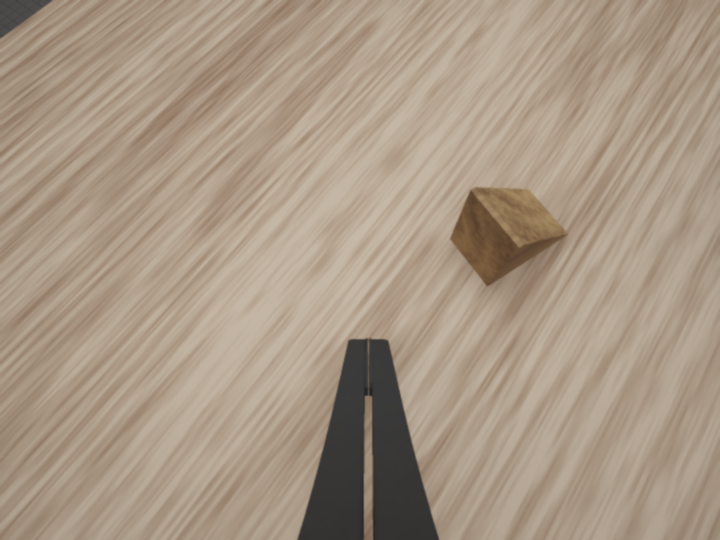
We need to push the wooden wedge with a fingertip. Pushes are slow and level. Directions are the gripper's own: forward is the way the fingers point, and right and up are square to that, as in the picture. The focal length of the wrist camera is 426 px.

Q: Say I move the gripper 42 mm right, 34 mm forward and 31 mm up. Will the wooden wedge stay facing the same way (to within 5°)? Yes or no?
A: No
